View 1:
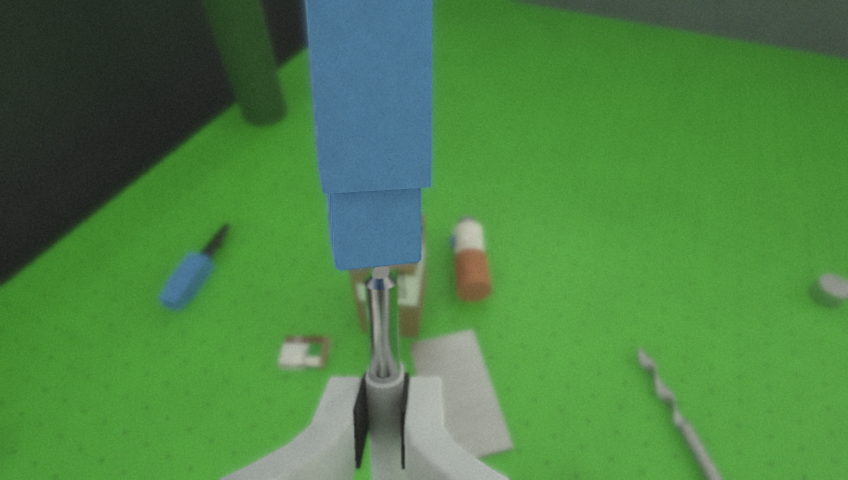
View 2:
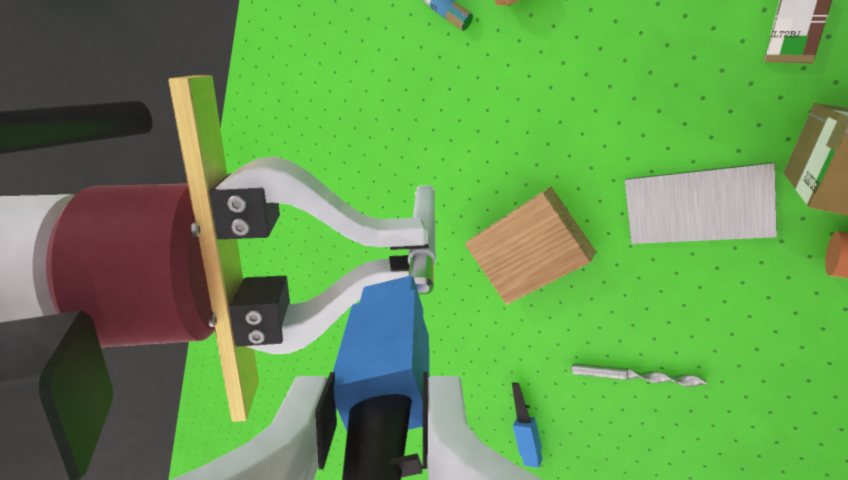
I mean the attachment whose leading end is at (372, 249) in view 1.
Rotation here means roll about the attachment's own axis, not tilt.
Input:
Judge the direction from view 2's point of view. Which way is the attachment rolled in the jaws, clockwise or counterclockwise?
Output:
counterclockwise
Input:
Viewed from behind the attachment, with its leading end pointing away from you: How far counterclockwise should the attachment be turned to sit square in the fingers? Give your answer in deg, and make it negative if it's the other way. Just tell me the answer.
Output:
-15.0
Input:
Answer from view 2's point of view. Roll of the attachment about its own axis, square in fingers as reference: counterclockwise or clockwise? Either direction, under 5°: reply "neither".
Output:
counterclockwise
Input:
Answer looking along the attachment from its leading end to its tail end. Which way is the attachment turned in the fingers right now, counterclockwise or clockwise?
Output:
clockwise
